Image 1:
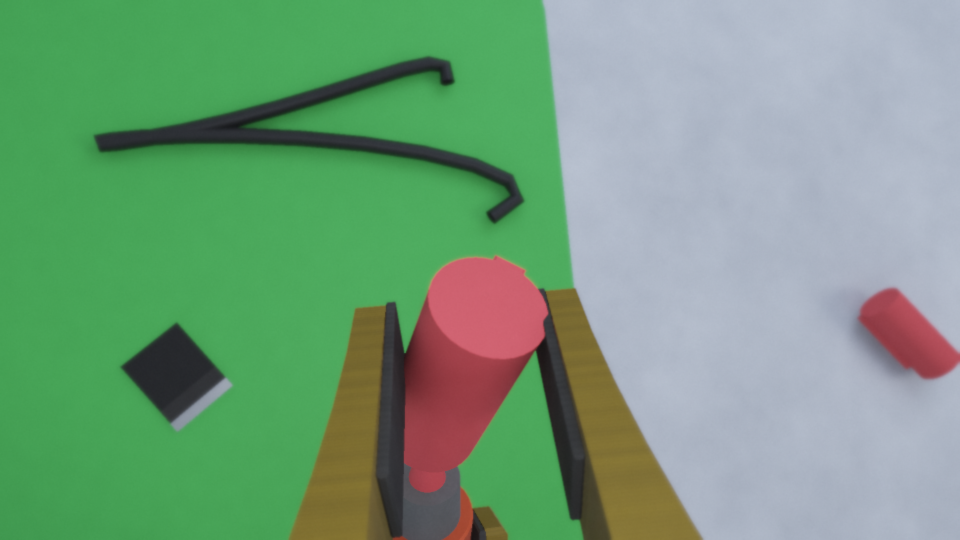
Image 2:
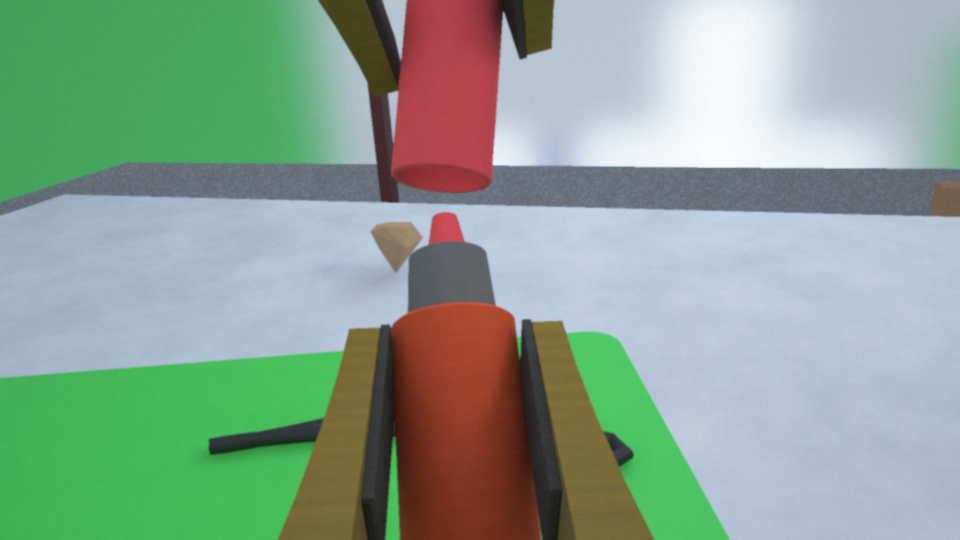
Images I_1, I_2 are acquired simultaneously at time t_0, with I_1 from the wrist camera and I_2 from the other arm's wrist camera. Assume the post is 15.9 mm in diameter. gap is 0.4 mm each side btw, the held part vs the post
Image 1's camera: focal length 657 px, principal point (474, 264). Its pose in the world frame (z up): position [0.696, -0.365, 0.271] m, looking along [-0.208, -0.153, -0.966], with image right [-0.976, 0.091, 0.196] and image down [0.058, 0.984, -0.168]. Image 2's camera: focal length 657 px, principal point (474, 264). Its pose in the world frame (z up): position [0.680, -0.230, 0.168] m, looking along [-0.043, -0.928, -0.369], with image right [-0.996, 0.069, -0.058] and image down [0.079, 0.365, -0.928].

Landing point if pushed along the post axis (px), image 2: (444, 217)
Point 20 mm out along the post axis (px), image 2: (437, 129)
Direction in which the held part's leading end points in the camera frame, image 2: [-0.07, 0.99, -0.14]

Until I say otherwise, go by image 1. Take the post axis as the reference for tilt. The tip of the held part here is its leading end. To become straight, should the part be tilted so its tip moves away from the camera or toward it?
It should be tilted so its tip moves toward the camera.
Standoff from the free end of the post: 8.1 mm

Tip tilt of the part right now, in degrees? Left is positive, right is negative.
+11°

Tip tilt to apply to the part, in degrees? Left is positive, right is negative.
-11°

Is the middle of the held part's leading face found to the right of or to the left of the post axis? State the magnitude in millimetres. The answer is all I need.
0.0 mm
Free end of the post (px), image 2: (444, 217)
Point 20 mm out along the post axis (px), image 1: (432, 383)
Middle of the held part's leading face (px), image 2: (441, 180)
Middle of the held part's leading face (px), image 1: (430, 426)
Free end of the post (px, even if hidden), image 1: (428, 451)
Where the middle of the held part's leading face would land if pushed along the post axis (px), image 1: (428, 452)

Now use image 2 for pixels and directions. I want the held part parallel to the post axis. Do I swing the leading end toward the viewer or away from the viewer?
Toward

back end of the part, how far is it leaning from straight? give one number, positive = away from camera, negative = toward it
-15°
